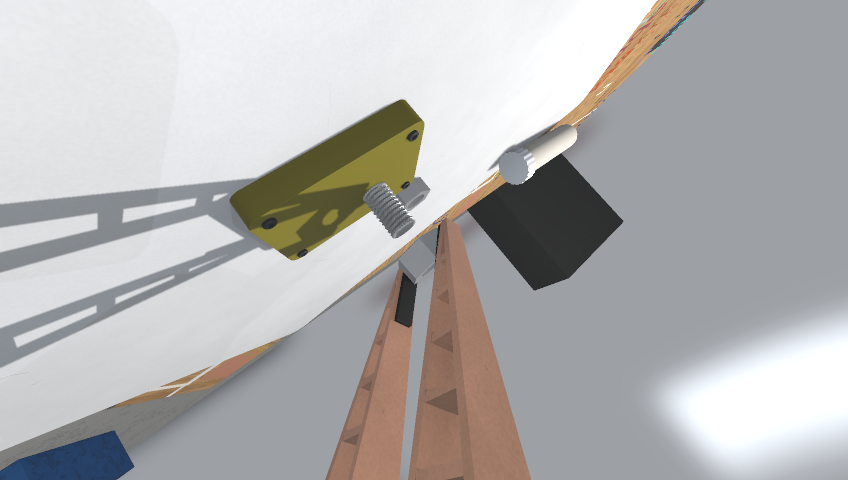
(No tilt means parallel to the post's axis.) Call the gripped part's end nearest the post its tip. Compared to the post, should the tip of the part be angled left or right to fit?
Right.

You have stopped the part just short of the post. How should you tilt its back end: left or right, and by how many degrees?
Left, 4°

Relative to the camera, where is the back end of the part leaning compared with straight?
Toward the camera

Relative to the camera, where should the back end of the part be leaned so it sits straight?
Away from the camera

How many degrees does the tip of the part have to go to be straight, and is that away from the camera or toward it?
3°, toward the camera
